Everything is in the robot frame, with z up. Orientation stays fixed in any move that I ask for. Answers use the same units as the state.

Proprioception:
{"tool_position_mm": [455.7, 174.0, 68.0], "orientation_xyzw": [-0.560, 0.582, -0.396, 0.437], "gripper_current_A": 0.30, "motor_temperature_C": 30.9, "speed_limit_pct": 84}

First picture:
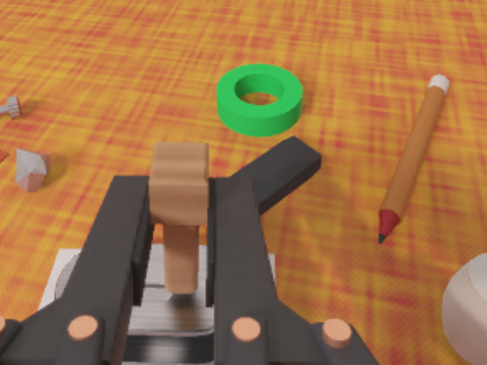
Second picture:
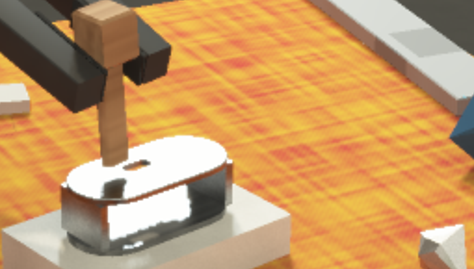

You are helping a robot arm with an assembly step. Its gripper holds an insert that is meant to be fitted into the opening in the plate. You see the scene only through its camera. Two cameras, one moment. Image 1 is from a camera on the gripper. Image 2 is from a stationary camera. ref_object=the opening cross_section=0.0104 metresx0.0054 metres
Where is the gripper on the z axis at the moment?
68.0
